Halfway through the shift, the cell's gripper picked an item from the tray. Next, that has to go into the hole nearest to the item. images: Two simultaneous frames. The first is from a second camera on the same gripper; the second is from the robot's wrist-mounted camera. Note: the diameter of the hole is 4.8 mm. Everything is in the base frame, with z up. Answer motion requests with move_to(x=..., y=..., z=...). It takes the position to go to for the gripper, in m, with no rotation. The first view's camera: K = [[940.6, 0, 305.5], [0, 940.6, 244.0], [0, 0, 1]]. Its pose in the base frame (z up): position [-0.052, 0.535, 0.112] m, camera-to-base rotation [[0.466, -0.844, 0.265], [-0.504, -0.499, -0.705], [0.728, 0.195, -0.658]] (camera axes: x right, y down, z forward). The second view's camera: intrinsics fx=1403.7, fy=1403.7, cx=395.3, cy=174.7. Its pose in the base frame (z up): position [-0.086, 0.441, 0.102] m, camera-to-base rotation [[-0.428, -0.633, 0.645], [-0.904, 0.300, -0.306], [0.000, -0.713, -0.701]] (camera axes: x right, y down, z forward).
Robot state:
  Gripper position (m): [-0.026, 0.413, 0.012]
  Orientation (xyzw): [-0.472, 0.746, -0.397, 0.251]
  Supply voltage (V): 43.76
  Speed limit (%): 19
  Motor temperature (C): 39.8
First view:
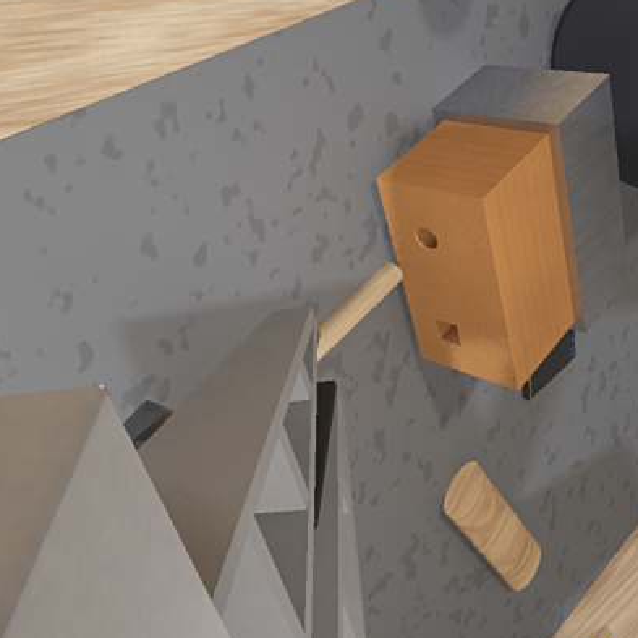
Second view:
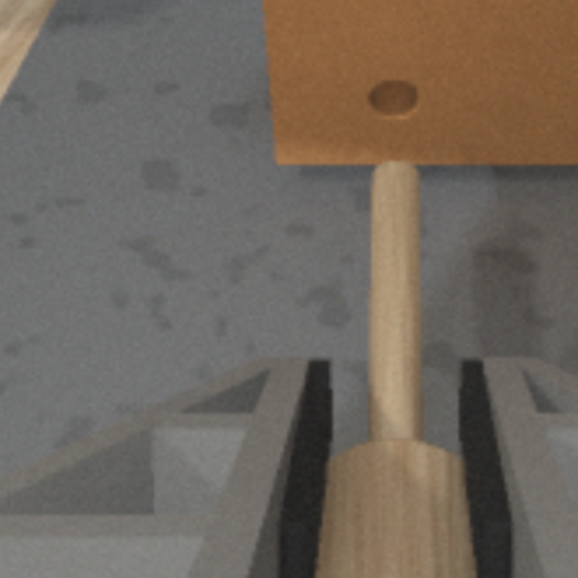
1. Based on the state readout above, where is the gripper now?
[-0.026, 0.413, 0.012]

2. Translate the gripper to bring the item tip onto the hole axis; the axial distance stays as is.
move_to(x=-0.026, y=0.413, z=0.012)

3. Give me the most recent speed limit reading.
19%
